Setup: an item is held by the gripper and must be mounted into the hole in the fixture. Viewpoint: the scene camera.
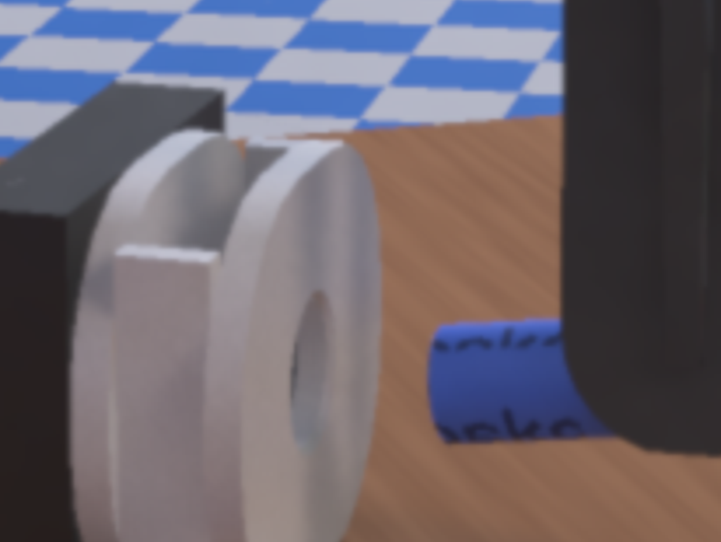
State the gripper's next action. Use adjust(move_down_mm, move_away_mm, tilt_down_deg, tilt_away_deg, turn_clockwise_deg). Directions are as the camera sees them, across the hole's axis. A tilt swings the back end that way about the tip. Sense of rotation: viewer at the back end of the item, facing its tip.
adjust(-0.1, 0.0, 7, 4, 0)
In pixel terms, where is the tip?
(443, 385)
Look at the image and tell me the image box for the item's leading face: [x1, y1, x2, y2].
[425, 327, 459, 442]
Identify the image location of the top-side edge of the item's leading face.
(441, 327)
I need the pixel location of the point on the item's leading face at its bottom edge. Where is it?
(444, 442)
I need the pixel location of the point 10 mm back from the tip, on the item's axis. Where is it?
(553, 380)
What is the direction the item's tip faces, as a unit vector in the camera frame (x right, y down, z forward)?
[-0.95, 0.03, 0.32]
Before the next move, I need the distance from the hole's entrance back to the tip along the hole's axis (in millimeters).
11.8 mm
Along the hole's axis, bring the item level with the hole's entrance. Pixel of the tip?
(313, 373)
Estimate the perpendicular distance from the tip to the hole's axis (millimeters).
0.1 mm
